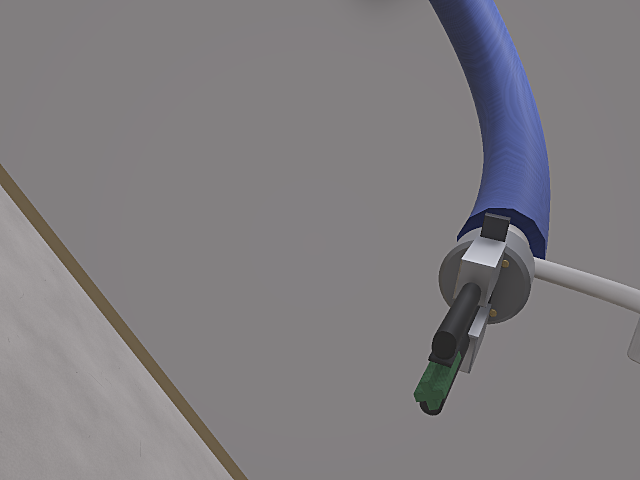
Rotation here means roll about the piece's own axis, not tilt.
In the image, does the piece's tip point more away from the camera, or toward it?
toward

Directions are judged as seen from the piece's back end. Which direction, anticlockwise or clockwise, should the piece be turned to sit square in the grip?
anticlockwise
